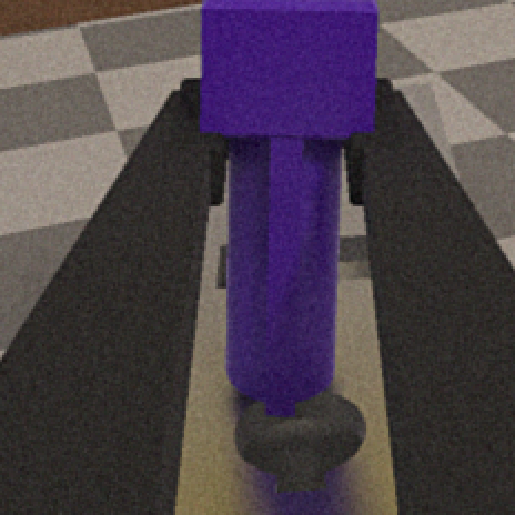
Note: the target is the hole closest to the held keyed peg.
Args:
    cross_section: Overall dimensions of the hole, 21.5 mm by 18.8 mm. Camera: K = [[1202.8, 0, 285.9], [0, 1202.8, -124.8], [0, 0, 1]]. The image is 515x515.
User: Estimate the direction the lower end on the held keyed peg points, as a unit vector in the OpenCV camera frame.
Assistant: [-0.02, 0.97, 0.23]
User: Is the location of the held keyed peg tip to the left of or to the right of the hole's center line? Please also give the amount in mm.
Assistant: Left, 2 mm
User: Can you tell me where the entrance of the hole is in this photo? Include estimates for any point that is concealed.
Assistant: (300, 430)
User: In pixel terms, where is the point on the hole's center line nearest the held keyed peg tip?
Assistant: (299, 424)
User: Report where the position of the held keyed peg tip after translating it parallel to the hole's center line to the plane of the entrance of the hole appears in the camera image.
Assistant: (280, 377)
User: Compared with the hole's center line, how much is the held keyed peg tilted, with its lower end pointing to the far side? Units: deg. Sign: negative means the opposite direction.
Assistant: 1
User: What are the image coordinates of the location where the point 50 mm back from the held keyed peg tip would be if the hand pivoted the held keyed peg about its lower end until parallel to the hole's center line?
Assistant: (253, 61)
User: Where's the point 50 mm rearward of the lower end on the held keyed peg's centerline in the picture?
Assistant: (287, 62)
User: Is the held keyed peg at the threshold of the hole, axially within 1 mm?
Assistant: Yes
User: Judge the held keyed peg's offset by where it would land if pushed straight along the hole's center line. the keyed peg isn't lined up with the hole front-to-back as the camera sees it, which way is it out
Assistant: back, away from the camera
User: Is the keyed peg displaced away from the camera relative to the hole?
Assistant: Yes
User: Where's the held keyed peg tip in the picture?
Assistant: (280, 372)
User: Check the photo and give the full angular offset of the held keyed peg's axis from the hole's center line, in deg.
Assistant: 6°
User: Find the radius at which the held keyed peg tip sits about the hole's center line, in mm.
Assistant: 13 mm
